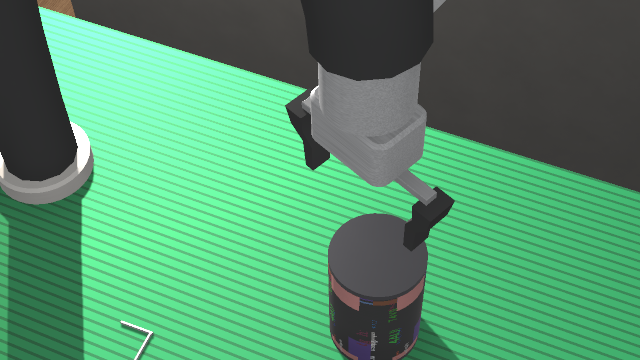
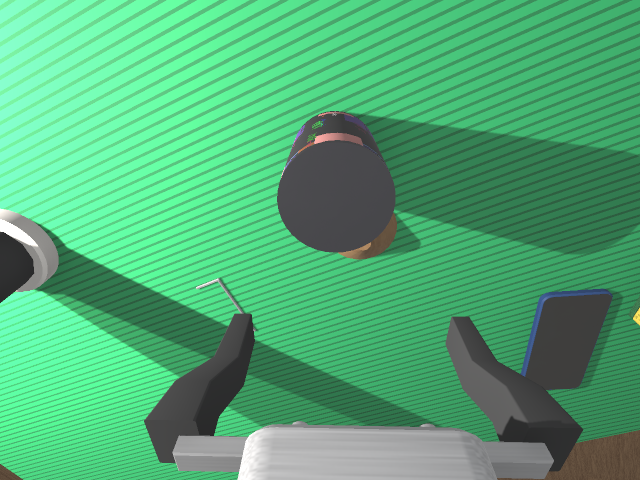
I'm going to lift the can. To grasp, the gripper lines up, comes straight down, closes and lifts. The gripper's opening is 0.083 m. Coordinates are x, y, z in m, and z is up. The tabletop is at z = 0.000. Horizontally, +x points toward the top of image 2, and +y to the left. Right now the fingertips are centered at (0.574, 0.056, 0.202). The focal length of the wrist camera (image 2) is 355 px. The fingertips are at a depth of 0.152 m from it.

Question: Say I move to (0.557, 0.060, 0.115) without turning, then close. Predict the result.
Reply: The fingers miss it, and close on air.
